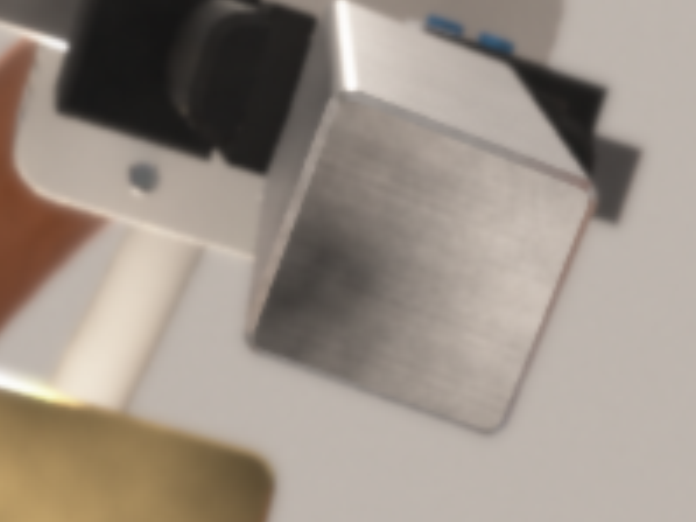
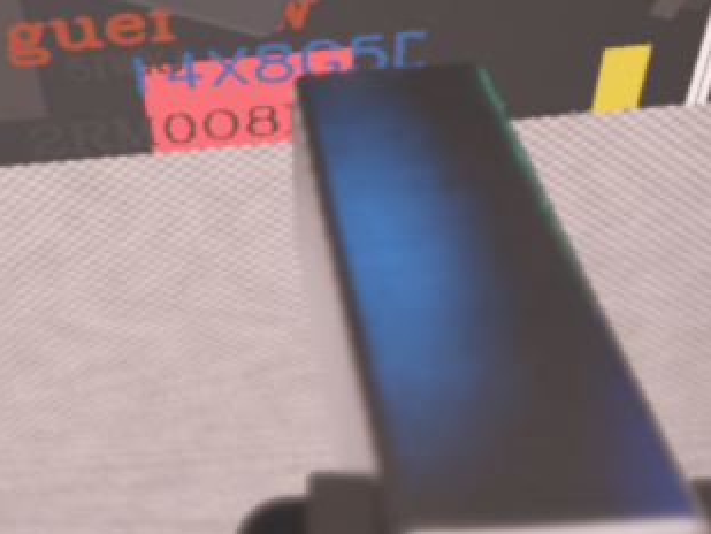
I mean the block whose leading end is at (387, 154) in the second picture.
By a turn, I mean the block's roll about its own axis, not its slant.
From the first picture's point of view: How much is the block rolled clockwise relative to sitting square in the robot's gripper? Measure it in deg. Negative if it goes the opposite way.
2
